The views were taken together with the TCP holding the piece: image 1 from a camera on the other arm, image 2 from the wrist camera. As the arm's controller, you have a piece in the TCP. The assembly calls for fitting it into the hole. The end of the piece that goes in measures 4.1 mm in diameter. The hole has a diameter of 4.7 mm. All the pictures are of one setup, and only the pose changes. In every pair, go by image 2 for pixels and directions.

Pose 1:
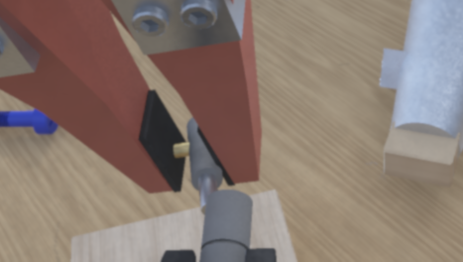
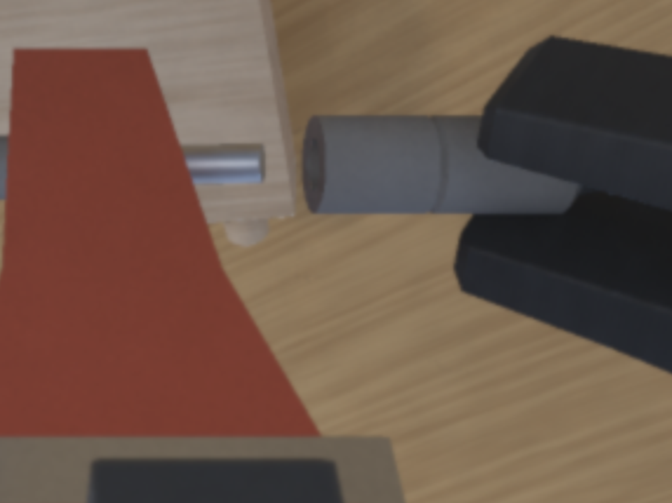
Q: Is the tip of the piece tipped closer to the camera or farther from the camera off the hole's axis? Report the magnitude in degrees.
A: Closer, 21 deg
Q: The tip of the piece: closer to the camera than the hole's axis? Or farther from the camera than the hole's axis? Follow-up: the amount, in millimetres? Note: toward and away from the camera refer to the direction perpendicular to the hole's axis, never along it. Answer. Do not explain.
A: Farther, 9 mm
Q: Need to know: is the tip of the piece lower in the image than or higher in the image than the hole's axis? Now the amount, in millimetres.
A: 0 mm
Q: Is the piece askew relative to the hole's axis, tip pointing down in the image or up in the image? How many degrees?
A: Up, 1 deg
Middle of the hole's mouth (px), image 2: (313, 164)
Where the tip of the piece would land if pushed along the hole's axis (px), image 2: (290, 163)
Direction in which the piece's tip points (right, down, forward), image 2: [0.94, -0.01, -0.35]
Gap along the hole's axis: 3 mm

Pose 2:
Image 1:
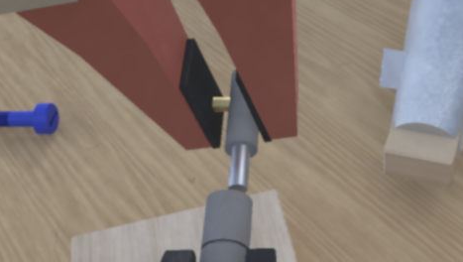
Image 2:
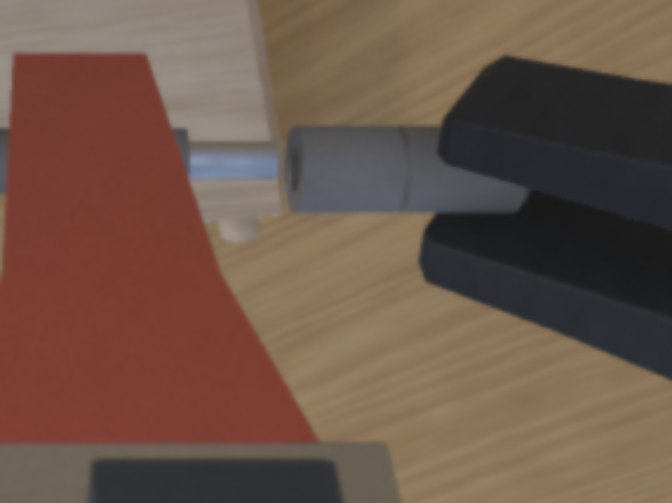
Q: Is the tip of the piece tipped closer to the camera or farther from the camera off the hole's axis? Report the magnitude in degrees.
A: 0 deg
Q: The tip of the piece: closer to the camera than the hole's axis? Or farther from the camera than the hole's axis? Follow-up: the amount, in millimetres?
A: Closer, 1 mm
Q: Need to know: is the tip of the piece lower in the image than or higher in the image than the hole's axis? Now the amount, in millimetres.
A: Higher, 1 mm
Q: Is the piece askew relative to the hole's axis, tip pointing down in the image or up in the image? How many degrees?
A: 0 deg
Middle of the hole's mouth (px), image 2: (294, 169)
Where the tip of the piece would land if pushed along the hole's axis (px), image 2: (297, 160)
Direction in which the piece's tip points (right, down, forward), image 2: [1.00, 0.00, 0.00]
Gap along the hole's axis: 2 mm

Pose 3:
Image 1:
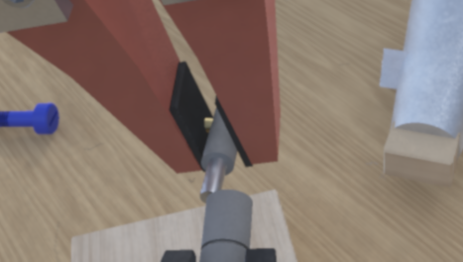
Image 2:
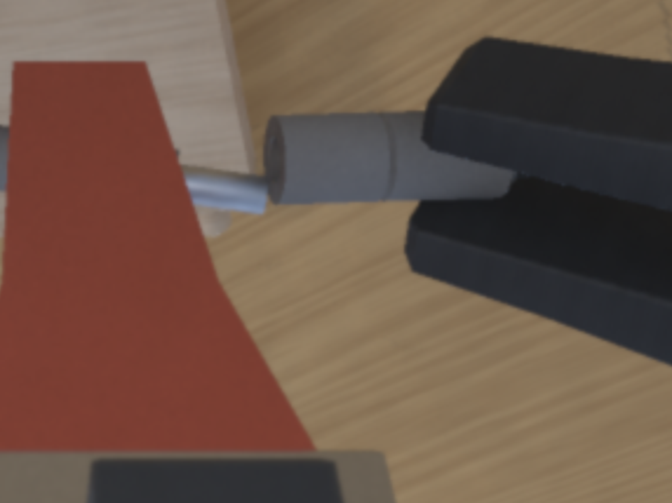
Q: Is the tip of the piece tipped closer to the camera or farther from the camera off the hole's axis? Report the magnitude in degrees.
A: Closer, 8 deg
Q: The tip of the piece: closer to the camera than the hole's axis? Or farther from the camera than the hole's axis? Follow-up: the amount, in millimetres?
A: Farther, 2 mm
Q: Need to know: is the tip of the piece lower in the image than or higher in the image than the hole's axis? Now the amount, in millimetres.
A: Lower, 4 mm
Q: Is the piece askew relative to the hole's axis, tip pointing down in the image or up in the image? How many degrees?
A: Down, 10 deg
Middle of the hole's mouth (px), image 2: (274, 160)
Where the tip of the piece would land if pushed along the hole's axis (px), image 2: (270, 195)
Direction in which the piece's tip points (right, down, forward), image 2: [0.98, 0.14, -0.11]
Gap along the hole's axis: 1 mm

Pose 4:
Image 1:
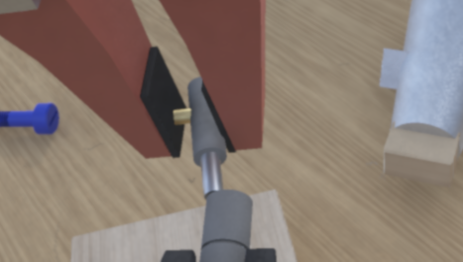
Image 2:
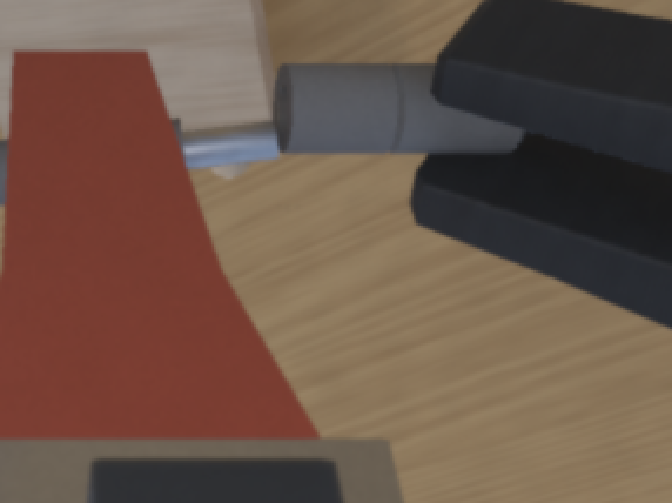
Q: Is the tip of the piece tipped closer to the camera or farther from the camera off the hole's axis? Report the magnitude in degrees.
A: Closer, 8 deg
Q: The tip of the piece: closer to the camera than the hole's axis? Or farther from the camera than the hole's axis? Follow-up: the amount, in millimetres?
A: Farther, 1 mm
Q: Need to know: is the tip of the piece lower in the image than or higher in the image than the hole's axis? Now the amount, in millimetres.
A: Lower, 3 mm
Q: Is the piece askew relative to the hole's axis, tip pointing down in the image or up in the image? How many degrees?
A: Up, 7 deg
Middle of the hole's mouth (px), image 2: (282, 108)
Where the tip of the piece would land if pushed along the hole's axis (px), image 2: (280, 139)
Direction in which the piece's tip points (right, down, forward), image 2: [0.98, -0.12, -0.15]
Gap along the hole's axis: 1 mm

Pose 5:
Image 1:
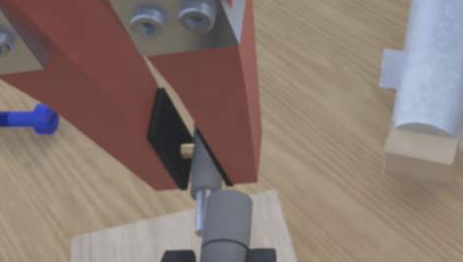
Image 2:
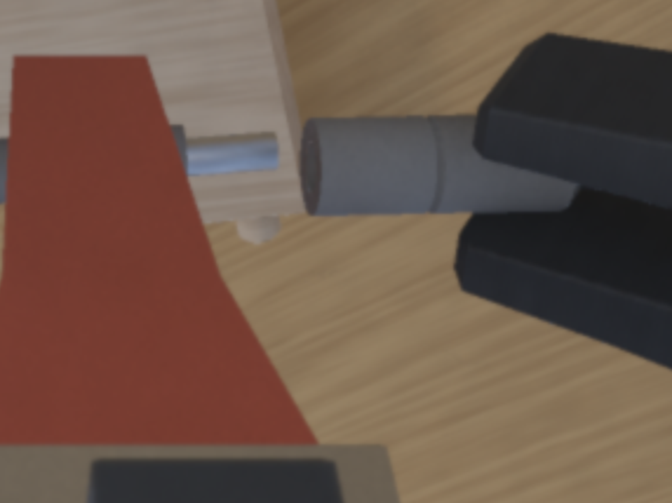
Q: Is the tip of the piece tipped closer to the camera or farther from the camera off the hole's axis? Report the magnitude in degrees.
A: Closer, 3 deg
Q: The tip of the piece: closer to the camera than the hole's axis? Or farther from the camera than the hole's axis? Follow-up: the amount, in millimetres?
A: Farther, 15 mm
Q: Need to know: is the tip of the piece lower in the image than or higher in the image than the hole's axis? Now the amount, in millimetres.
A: Higher, 2 mm
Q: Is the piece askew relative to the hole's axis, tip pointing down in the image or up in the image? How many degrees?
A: Up, 3 deg
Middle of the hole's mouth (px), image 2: (310, 167)
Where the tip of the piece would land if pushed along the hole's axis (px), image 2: (278, 150)
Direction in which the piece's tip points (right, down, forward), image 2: [0.99, -0.07, -0.08]
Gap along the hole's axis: 0 mm
